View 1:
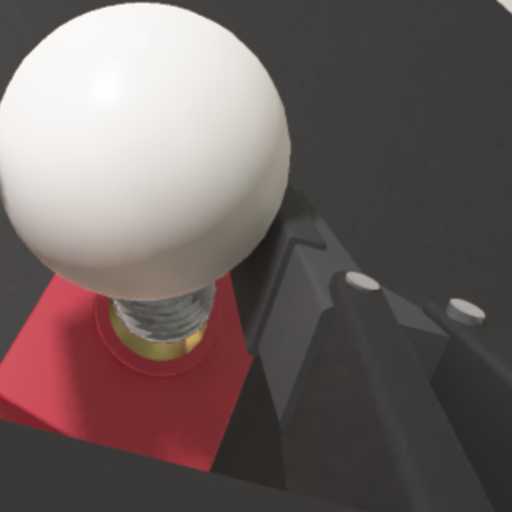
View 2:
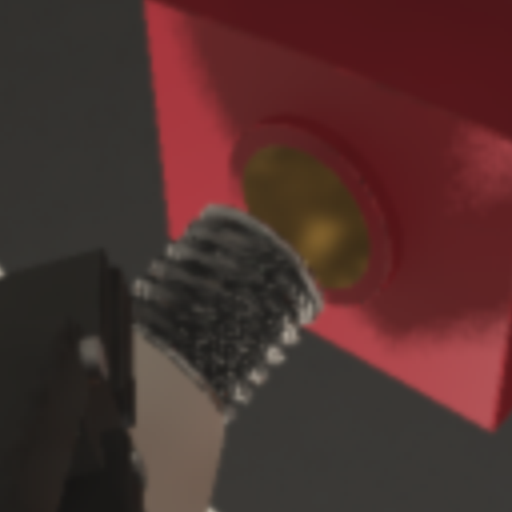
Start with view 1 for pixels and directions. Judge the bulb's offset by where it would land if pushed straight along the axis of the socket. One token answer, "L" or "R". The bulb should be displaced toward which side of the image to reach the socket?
R

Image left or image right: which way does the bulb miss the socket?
Image left

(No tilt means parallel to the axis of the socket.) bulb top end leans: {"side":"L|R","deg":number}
{"side":"L","deg":15}

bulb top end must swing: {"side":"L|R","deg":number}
{"side":"R","deg":15}

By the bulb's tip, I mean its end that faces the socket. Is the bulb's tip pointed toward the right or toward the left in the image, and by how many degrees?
Toward the right, 15°

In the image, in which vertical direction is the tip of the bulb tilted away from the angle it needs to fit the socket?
Down

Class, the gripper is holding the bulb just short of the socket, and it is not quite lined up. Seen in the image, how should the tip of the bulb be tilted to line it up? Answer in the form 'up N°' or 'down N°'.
up 9°
